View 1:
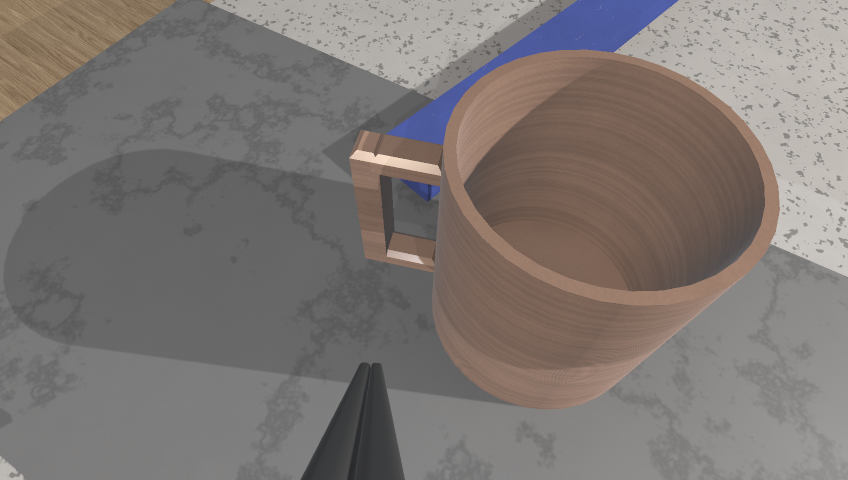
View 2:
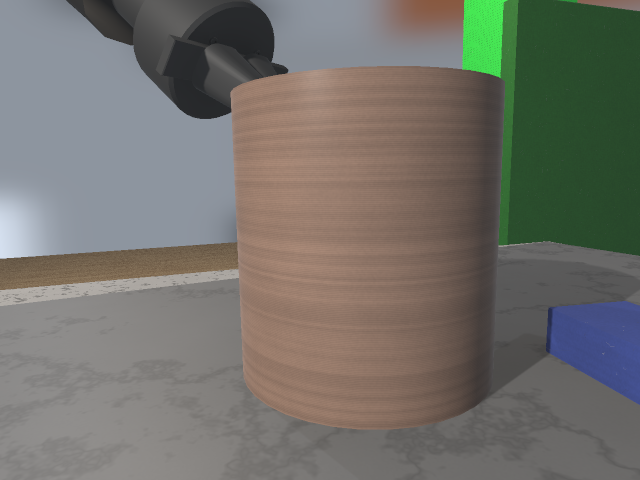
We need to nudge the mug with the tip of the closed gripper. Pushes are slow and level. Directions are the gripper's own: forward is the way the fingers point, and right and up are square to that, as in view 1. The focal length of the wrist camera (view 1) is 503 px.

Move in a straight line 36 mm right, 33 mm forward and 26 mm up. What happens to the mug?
It slides along with almost no turn.

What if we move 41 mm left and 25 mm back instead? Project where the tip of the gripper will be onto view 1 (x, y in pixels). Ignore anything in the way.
(133, 470)
